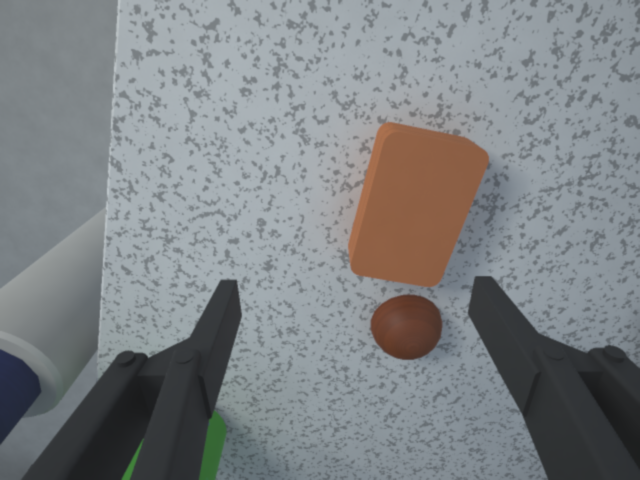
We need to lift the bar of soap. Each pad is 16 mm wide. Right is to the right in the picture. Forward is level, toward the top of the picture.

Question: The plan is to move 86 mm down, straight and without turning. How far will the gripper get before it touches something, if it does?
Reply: About 81 mm
